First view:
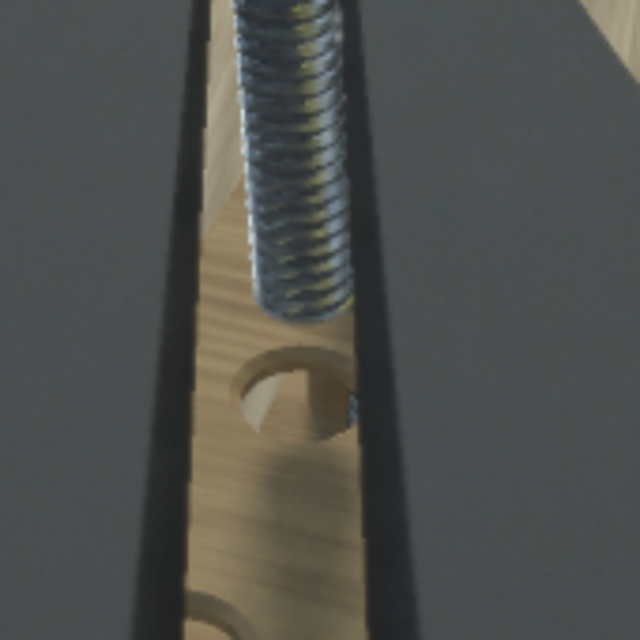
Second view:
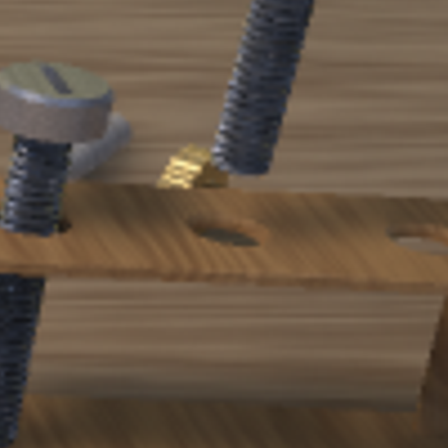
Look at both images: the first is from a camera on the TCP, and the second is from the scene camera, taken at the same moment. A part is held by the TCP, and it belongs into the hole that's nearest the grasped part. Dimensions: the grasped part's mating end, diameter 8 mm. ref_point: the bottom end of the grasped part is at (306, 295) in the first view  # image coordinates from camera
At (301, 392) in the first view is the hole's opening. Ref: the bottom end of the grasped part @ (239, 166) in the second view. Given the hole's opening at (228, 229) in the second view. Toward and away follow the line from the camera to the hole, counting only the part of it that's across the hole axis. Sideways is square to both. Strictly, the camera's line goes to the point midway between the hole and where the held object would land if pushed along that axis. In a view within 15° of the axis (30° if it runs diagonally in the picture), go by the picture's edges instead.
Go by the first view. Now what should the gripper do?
Swing the part's rear end 3.3° right, pivoting on its tip. Then guide it straight in.
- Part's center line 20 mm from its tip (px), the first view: (291, 69)
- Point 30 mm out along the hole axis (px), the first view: (303, 59)
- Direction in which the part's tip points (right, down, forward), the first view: [0.06, 0.91, 0.40]
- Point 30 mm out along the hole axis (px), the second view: (276, 17)
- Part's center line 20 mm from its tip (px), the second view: (276, 27)
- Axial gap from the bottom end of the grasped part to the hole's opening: 9.0 mm
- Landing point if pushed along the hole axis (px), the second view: (225, 228)
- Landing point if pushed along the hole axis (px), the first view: (305, 389)
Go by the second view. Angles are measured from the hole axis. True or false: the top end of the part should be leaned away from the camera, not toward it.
True
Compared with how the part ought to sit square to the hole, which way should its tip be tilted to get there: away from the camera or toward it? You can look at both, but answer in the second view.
Toward it
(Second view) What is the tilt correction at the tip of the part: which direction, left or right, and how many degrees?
Right, 2.1°
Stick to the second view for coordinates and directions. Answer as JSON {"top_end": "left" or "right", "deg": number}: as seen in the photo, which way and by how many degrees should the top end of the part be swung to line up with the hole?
{"top_end": "left", "deg": 2.1}
